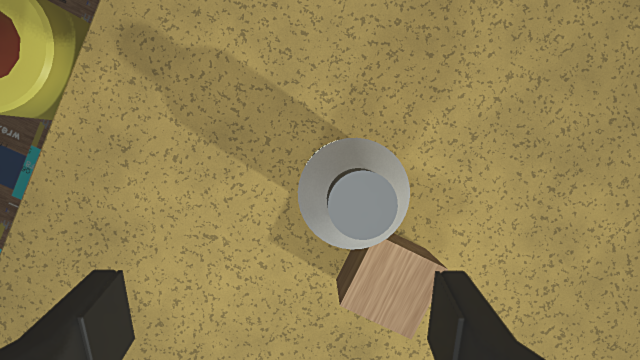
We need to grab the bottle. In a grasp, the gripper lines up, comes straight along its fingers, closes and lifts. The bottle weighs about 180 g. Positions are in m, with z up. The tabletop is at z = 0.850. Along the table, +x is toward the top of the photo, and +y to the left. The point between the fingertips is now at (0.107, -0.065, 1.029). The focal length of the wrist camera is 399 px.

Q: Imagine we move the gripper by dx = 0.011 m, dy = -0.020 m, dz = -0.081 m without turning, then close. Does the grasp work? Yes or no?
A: Yes

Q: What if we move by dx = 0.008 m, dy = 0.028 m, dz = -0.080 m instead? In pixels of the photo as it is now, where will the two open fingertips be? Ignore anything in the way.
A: (148, 222) and (324, 223)

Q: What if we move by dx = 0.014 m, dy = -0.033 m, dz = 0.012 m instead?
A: (238, 267) and (576, 268)
